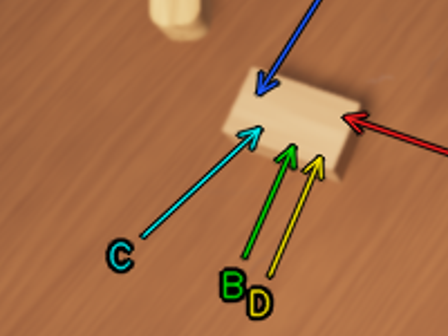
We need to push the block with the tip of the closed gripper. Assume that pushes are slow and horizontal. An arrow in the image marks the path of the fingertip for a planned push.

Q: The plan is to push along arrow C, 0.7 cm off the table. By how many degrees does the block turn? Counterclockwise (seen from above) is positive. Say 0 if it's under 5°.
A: -35
